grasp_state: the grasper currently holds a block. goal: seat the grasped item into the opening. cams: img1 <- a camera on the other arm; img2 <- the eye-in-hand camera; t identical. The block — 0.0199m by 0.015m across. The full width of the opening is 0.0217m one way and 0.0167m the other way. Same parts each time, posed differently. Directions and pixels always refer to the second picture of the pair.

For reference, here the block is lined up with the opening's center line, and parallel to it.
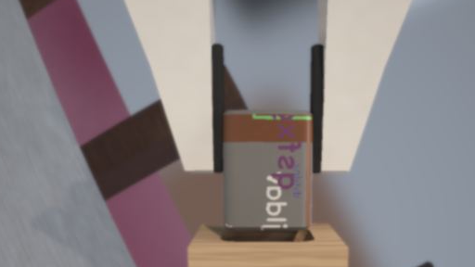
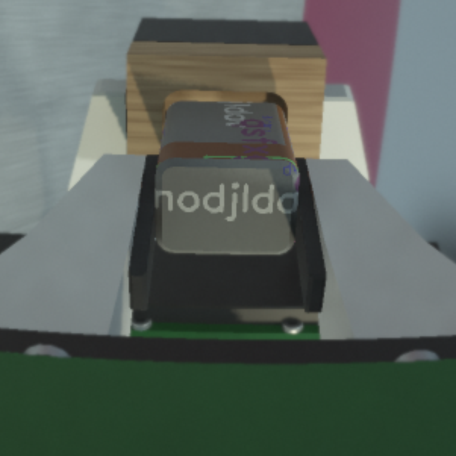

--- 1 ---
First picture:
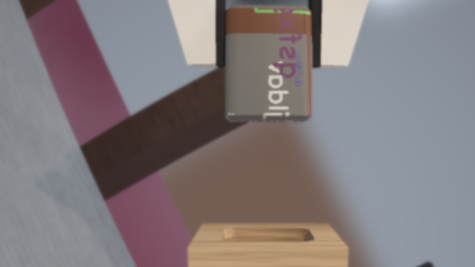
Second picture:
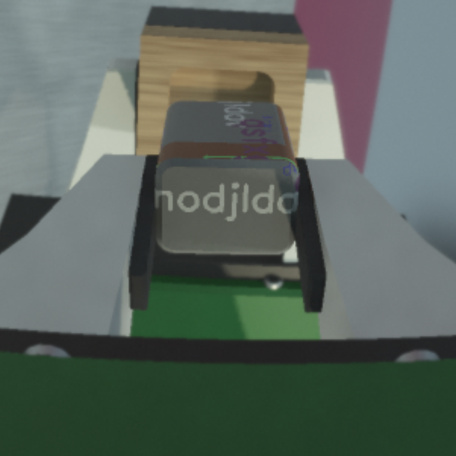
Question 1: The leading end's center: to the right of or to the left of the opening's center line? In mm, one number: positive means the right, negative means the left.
0.6

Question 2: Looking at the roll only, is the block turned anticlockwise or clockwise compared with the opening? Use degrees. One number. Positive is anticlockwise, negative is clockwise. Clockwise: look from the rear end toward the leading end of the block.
2

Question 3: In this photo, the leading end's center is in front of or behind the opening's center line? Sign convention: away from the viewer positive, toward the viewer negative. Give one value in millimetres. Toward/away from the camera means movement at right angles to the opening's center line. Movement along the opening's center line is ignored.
-3.4

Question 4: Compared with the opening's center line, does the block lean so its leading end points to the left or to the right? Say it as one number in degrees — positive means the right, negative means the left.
0

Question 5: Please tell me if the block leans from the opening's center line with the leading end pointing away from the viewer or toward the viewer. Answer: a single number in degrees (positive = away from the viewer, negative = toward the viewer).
0

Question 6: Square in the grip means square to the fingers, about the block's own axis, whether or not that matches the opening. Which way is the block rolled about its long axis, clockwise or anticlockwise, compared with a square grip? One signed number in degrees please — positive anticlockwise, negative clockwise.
0

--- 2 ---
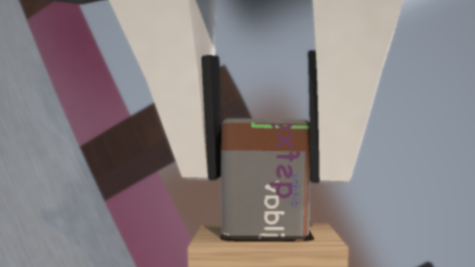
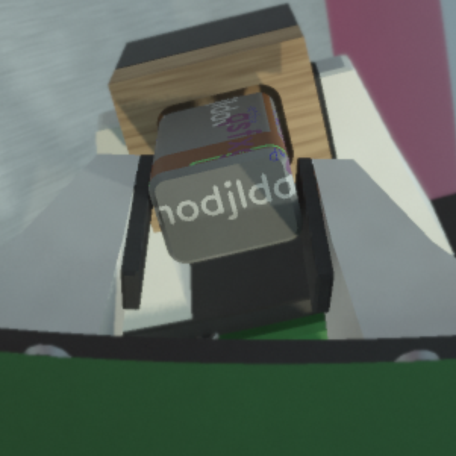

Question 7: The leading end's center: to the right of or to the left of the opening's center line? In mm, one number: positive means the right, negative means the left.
-0.5

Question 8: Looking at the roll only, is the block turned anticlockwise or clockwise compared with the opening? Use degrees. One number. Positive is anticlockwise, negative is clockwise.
0

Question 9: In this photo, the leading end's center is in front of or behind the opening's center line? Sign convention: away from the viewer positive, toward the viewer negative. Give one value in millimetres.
0.2

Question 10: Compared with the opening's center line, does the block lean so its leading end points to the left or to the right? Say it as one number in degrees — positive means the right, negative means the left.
-1

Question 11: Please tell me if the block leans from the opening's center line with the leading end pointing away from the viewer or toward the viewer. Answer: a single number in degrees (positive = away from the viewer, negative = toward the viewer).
0

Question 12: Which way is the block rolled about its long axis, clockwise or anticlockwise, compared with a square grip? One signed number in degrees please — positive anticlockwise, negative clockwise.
16
